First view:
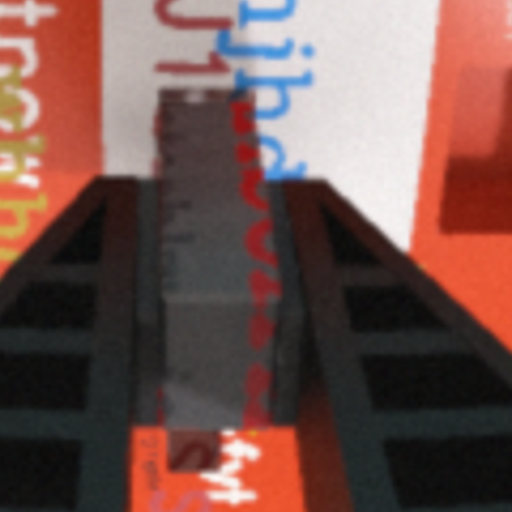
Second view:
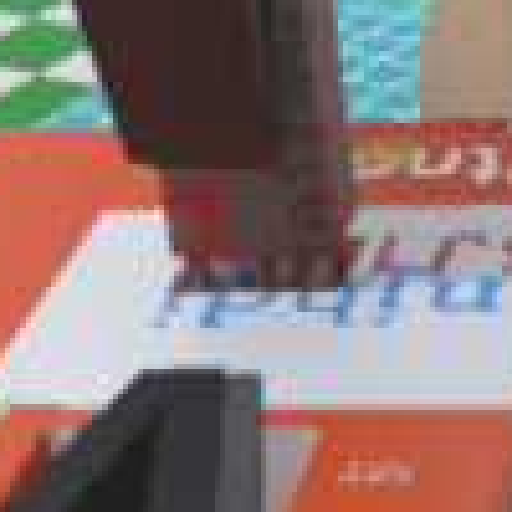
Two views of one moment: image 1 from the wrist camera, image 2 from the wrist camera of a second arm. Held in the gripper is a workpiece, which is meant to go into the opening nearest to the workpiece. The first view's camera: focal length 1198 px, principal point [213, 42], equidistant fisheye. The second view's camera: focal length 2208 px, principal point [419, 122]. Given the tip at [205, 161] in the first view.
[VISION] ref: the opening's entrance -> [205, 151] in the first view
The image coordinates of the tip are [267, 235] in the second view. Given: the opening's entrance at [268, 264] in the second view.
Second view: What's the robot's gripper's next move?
It's lined up and straight, so push it straight in.
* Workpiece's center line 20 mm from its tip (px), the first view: [211, 261]
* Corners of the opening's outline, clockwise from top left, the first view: [157, 86], [257, 88], [250, 212], [155, 211]
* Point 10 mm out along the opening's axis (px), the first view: [207, 196]
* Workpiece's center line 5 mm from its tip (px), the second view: [260, 185]
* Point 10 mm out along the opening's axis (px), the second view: [253, 163]
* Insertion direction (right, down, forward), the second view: [0.10, 0.92, 0.38]
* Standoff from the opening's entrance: 2.9 mm
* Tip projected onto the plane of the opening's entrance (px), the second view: [271, 264]
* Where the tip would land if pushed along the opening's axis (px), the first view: [205, 149]
